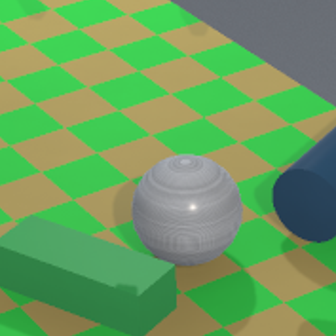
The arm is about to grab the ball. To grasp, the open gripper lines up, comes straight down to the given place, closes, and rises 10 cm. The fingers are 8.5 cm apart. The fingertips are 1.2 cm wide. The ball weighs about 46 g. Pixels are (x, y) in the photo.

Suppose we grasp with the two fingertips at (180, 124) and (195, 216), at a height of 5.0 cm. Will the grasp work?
No.
